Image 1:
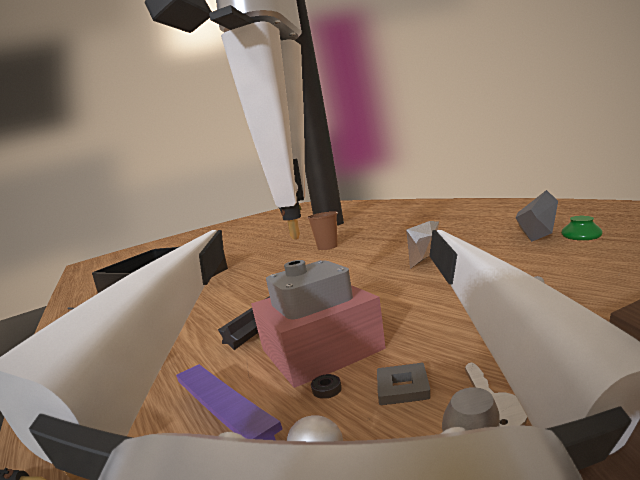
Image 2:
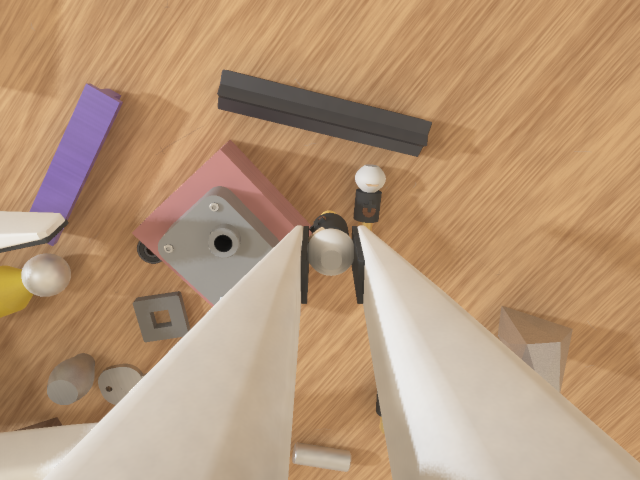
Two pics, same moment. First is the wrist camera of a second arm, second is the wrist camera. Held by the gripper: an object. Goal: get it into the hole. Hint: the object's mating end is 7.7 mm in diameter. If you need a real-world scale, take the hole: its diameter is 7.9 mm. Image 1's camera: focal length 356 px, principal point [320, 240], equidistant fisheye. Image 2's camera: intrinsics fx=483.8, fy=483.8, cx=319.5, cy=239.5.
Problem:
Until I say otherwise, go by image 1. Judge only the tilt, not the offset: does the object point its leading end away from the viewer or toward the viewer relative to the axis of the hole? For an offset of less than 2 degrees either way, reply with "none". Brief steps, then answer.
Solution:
If it were straight, the object would be seen about 79° from end-on
It's seen about 76° from end-on
Its tail end leans 79 - 76 = 3° toward the viewer, so its leading end points away from the viewer
So: away

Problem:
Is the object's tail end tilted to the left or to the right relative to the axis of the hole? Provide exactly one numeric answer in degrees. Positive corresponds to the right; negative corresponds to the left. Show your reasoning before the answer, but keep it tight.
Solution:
Leading end at [295, 238]
20 mm back along its center line: [291, 213]
If it were straight, that would be at [290, 212]
The difference has a component of 0.2 px to the right
At about 1.34 px/mm, that's 0.2 / 1.34 = 0.1 mm
Its tail end leans asin(0.1 / 20) = 0° that way
So: 0

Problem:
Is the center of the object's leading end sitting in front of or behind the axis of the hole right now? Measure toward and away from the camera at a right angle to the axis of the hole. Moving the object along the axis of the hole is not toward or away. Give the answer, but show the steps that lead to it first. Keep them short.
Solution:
Image 1: leading end at [295, 238], hole at [294, 262]
Image 2: leading end at [328, 217], hole at [223, 243]
Let g be the gap along the axis, d the offset away from image 1's camera, and s the offset to the right in image 1
s ≈ 4.0 mm
In image 1 it looks 17.7 mm out along the axis: 0.97 g + 0.25 d = 17.7
In image 2 it looks -25.6 mm out along the axis: 0.35 g - 0.66 d + 0.66 s = -25.6
Solving: g = 6.4 mm, d = 46.2 mm
So: behind

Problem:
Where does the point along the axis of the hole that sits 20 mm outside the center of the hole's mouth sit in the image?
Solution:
[288, 232]

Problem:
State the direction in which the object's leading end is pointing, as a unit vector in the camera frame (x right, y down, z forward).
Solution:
[0.15, 0.95, 0.26]

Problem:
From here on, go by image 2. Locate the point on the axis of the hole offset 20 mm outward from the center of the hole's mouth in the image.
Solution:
[216, 260]

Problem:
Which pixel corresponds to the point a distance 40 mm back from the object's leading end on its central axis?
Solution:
[331, 253]

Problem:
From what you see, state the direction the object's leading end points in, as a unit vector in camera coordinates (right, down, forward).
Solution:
[0.00, -0.35, 0.94]

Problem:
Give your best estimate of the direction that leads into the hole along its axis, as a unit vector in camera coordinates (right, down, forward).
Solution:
[-0.06, -0.32, 0.94]

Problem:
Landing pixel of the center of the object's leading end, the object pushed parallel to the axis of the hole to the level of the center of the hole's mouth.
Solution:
[327, 212]

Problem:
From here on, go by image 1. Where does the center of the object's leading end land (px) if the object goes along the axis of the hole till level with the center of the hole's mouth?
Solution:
[297, 246]

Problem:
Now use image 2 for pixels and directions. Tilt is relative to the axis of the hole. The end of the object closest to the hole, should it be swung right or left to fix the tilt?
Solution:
It should be swung left.

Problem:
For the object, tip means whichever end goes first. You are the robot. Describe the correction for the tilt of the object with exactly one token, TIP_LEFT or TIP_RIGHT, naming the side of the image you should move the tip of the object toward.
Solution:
TIP_LEFT
